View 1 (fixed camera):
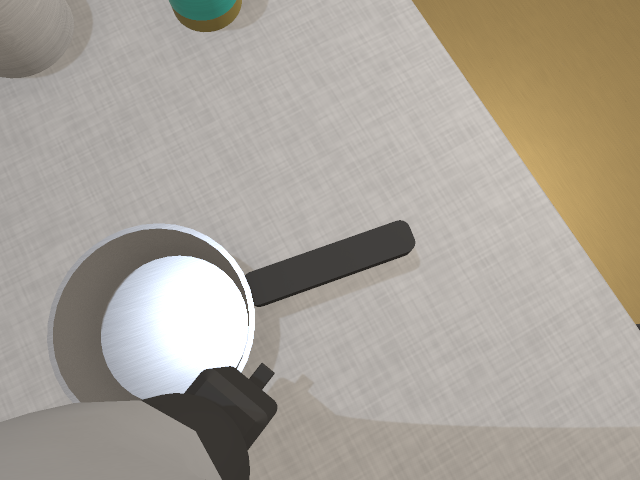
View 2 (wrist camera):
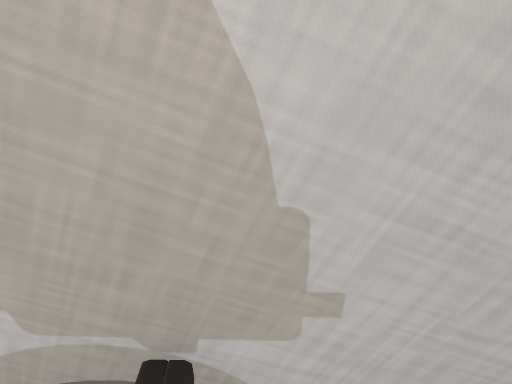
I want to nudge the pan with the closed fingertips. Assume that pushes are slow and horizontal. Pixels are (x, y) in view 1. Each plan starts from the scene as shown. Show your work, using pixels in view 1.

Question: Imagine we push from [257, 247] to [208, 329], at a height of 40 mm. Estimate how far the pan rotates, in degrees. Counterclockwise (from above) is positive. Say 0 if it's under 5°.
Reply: Center of mass: [178, 322]
Looking along the push, its line passes 24 mm left of the center of mass.
Pushing on the left turns it clockwise.
Answer: -20

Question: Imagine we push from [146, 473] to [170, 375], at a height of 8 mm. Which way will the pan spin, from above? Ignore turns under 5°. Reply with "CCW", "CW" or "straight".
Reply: Center of mass: [178, 322]
The line of the push goes through the center of mass.
That leaves almost no lever to turn it.
Answer: straight

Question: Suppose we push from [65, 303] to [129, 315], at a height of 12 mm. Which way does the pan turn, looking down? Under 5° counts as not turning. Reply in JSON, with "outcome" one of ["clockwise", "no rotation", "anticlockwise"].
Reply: Center of mass: [178, 322]
Looking along the push, its line passes 1 mm right of the center of mass.
That leaves almost no lever to turn it.
Answer: {"outcome": "no rotation"}

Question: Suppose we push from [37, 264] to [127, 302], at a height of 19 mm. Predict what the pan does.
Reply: Center of mass: [178, 322]
Looking along the push, its line passes 1 mm right of the center of mass.
That leaves almost no lever to turn it.
Answer: It slides along with almost no turn.

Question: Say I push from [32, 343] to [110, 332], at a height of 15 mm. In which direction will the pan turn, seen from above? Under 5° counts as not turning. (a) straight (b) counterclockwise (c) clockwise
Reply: Center of mass: [178, 322]
The line of the push goes through the center of mass.
That leaves almost no lever to turn it.
Answer: a
